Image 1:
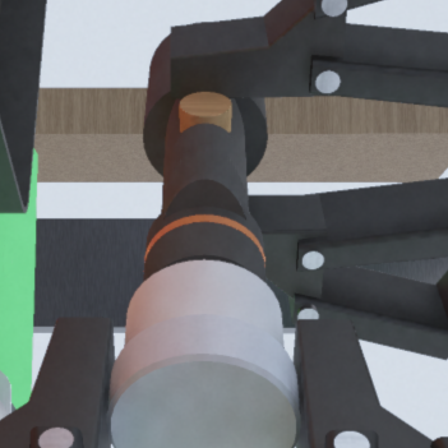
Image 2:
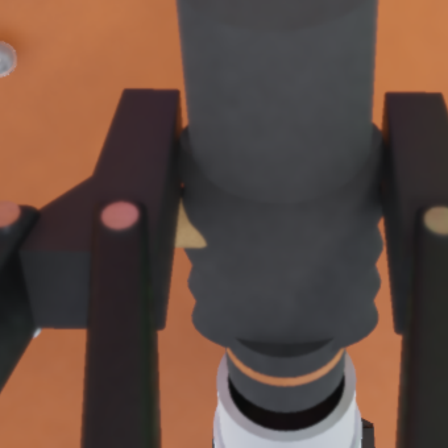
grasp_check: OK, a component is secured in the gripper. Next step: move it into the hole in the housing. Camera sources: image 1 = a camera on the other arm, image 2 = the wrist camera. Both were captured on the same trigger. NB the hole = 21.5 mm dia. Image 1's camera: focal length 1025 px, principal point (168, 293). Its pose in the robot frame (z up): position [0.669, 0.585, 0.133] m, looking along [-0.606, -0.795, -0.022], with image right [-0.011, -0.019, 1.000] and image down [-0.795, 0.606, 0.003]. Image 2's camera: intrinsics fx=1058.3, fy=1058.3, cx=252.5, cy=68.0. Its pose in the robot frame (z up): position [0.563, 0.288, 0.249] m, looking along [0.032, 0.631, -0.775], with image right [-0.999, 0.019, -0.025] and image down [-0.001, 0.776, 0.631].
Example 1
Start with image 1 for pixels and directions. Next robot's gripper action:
It's lined up and straight, so slide it straight in.
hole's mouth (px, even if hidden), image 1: (204, 322)
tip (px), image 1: (204, 303)
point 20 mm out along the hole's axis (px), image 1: (204, 251)
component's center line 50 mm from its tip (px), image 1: (205, 152)
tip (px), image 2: (285, 362)
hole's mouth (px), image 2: (286, 378)
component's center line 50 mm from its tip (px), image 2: (281, 164)
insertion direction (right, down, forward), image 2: [0.03, 0.77, 0.64]
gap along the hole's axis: 5.1 mm
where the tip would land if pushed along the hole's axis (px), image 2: (286, 378)
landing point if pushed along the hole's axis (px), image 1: (204, 322)
